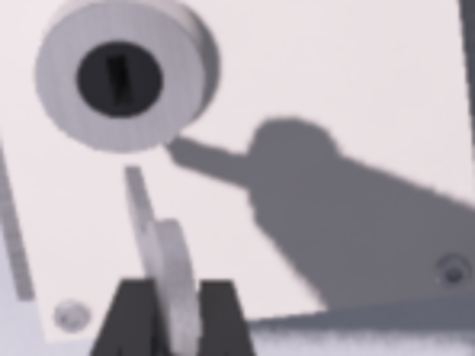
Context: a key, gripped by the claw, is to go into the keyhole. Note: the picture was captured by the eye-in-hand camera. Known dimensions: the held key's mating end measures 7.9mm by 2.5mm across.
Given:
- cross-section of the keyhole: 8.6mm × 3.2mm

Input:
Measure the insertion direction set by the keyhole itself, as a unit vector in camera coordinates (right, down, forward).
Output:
[0.02, -0.31, 0.95]
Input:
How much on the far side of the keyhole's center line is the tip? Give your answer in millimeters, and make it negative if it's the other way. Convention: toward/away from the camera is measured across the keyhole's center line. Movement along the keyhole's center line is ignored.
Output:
11.0
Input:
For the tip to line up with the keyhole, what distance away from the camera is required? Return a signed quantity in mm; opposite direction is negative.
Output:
-11.0
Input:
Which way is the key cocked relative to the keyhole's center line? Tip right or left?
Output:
left
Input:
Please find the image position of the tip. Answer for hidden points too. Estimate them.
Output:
[131, 172]
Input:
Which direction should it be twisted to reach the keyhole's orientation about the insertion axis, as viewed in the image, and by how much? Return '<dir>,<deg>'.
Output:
counterclockwise,10
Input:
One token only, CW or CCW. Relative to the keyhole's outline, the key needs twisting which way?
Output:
CCW
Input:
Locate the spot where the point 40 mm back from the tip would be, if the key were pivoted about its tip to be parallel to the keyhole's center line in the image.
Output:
[111, 348]
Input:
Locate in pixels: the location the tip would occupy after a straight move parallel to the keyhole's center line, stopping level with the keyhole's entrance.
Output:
[135, 144]
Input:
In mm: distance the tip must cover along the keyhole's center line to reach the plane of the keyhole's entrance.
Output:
8.1 mm
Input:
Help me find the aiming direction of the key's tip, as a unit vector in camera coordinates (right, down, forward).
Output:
[-0.18, -0.27, 0.94]
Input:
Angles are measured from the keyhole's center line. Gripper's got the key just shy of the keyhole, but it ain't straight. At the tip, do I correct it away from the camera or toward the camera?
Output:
Toward
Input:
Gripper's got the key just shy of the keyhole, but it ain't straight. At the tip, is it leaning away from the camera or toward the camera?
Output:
Away
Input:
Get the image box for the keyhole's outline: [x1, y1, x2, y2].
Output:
[104, 54, 134, 105]
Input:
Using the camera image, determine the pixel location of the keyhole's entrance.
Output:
[119, 79]
